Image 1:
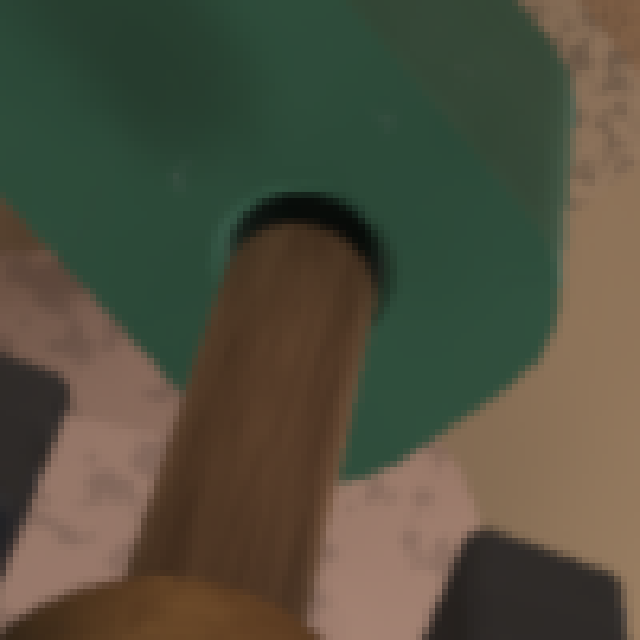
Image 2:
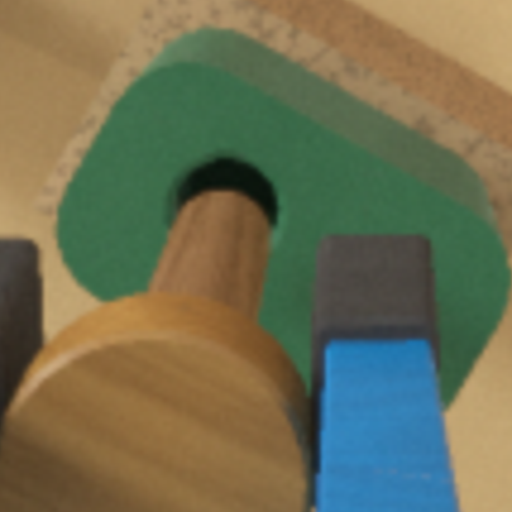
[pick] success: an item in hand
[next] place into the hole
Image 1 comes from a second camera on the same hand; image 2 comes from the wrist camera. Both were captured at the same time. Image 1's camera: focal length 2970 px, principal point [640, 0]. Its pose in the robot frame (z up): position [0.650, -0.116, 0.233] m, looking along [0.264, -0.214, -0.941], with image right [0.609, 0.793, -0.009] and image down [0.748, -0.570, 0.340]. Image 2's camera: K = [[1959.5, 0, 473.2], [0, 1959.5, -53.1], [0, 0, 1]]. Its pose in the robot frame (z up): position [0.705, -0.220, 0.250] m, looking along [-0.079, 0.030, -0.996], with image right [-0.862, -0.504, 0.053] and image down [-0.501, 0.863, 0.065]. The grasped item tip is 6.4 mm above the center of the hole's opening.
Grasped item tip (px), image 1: [297, 295]
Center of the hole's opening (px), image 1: [302, 269]
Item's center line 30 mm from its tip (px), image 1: [233, 534]
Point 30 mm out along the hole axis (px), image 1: [235, 511]
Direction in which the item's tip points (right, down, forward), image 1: [0.00, -0.31, 0.95]
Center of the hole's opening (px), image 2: [226, 211]
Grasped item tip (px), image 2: [221, 239]
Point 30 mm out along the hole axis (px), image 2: [198, 286]
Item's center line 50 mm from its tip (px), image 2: [167, 428]
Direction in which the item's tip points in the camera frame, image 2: [-0.06, -0.10, 0.99]
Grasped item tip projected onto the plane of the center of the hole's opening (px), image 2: [226, 225]
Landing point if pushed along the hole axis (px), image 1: [309, 250]
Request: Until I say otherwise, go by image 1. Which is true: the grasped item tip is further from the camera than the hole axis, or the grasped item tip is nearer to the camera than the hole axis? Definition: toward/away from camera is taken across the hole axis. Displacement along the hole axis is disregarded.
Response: Nearer
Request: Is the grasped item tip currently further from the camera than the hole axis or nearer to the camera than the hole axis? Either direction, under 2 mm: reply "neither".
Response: neither
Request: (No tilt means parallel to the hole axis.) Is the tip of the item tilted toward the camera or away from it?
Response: away
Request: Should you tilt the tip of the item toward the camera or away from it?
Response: toward
